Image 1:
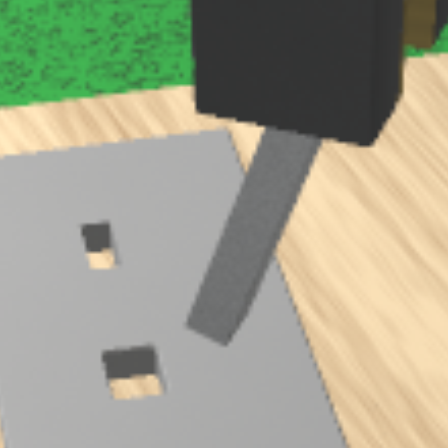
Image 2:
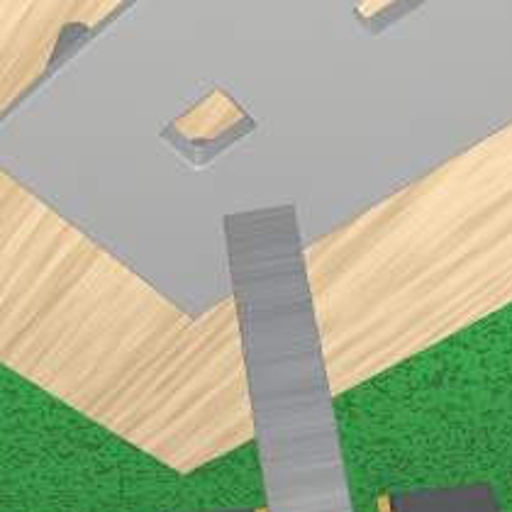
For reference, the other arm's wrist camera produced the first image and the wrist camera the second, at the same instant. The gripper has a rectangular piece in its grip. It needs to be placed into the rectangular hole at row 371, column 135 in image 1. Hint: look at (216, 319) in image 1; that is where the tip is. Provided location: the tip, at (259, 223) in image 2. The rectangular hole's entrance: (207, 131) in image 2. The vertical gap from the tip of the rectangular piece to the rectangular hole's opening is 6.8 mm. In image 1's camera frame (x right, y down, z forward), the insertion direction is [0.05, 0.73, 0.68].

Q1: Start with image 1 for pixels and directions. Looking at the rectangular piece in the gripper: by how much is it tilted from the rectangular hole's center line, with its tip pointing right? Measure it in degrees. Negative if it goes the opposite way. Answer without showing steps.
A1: -18
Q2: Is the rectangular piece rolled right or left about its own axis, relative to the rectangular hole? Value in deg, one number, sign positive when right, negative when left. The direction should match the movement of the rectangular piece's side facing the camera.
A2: -33
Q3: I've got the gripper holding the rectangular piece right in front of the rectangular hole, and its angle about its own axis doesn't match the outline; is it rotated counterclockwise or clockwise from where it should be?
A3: It's rotated 33° clockwise from where it should be.
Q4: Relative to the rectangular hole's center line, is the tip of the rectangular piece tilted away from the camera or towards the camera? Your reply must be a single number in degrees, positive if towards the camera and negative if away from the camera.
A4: -3
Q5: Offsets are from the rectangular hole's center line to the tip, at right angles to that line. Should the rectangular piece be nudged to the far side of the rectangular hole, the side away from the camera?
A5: No
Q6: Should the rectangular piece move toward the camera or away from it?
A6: toward
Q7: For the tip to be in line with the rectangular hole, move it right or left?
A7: left
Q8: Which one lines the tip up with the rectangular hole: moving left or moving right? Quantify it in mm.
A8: left, 9.7 mm
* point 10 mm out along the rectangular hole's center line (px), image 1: (132, 304)
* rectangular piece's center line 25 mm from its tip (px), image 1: (287, 150)
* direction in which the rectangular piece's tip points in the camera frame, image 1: [-0.25, 0.66, 0.70]
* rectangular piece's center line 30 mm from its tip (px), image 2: (305, 483)
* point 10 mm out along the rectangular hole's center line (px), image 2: (206, 184)
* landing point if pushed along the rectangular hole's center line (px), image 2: (257, 187)
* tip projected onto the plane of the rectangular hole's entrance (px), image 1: (216, 364)
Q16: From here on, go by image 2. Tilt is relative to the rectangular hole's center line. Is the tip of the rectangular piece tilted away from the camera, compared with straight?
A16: No
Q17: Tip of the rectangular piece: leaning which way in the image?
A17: Left
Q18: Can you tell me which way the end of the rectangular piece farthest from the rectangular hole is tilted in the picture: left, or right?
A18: Right
